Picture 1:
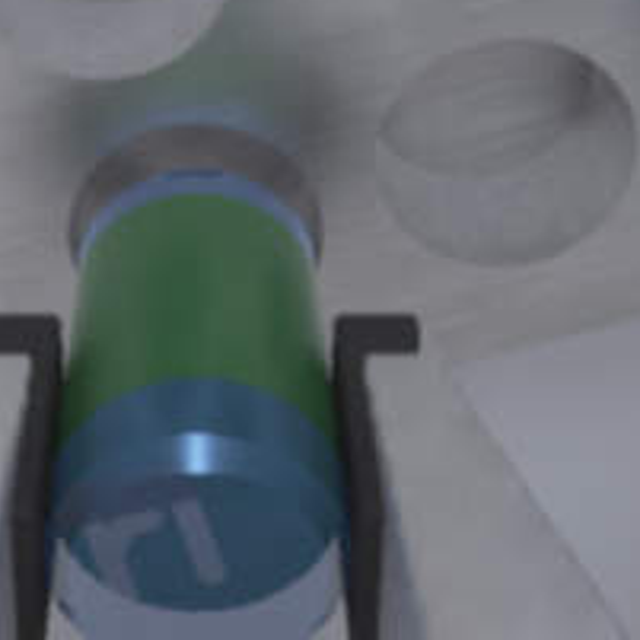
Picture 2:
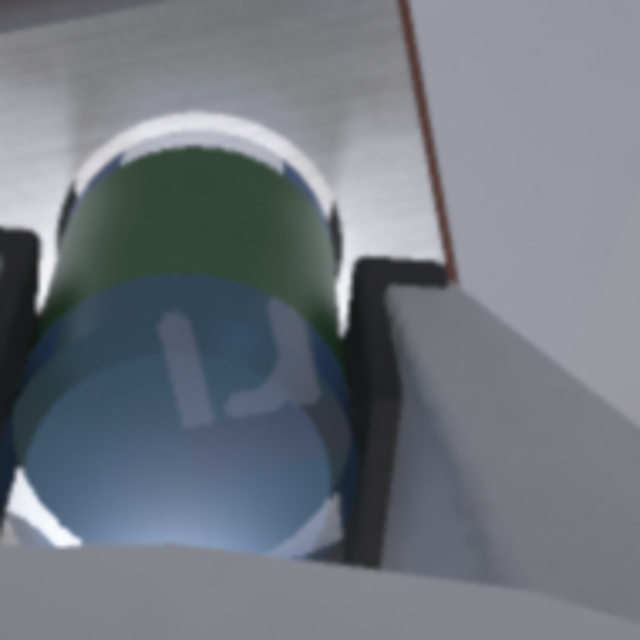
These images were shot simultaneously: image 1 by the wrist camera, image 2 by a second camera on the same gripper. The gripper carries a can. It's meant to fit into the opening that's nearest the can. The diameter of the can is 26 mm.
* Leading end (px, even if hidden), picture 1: [196, 261]
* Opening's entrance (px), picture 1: [196, 236]
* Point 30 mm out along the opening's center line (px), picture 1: [195, 418]
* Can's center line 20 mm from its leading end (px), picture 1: [197, 380]
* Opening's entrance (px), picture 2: [200, 249]
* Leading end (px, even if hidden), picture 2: [200, 247]
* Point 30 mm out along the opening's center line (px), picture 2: [188, 391]
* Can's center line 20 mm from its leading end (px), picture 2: [191, 337]
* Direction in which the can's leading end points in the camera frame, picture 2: [-0.07, -0.34, 0.94]
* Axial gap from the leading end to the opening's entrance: 2.8 mm
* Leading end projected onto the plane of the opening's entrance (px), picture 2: [200, 236]
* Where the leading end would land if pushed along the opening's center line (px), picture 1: [196, 247]

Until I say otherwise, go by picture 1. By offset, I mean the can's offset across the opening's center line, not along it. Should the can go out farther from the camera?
No

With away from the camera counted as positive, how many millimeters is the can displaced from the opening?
1.4 mm

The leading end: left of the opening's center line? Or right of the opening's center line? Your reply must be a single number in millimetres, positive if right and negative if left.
0.1
